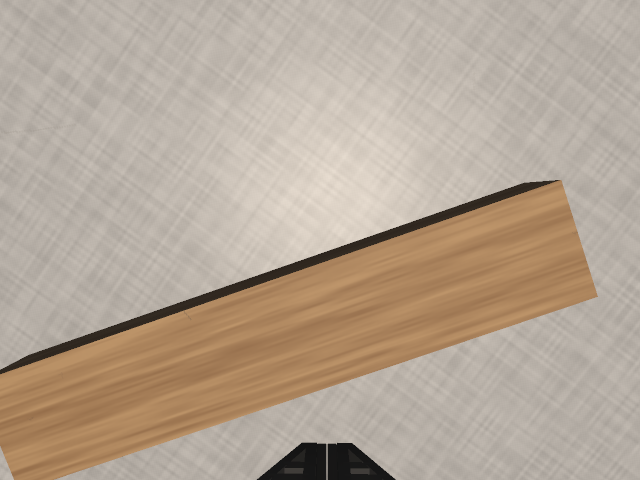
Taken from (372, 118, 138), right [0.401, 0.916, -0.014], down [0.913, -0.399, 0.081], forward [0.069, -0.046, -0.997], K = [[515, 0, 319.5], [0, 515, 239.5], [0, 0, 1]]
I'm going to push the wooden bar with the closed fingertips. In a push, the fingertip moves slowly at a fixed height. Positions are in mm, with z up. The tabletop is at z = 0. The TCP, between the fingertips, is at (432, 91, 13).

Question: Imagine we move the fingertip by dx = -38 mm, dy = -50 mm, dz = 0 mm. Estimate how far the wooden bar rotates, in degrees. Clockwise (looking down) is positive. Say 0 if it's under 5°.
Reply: 13

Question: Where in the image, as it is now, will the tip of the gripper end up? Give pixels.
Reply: (85, 400)

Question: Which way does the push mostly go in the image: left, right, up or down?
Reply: left

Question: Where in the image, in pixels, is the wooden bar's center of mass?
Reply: (285, 328)

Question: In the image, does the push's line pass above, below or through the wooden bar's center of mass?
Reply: Below it

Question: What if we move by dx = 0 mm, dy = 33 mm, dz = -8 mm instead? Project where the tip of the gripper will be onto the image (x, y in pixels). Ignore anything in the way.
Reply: (441, 397)
